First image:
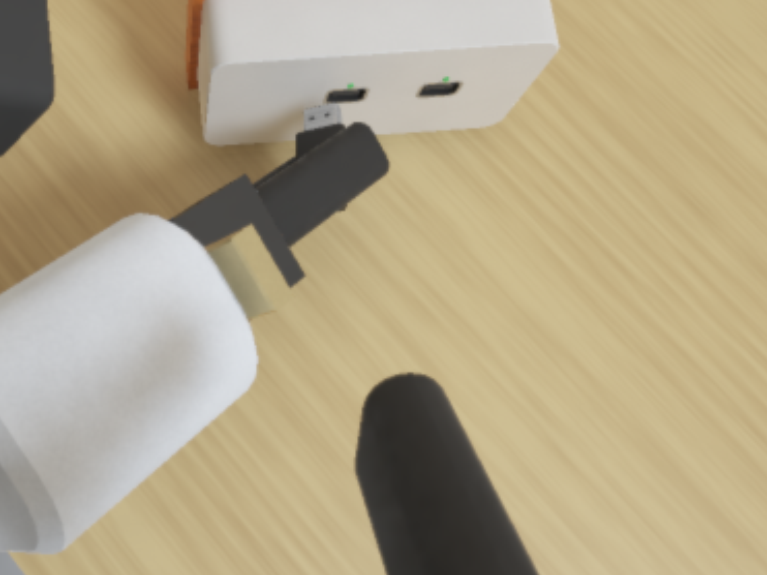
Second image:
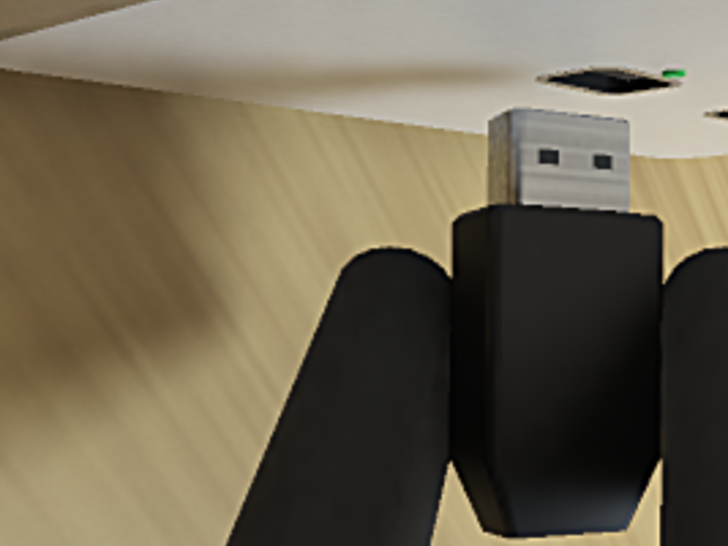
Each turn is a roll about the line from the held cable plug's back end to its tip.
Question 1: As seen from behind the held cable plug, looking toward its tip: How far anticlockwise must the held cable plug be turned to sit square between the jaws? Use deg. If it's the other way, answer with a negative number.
30.2

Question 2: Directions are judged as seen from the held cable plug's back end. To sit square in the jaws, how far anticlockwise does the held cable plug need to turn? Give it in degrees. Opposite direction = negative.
30.2

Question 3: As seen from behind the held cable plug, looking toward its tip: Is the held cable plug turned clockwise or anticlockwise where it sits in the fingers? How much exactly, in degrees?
30.2° clockwise
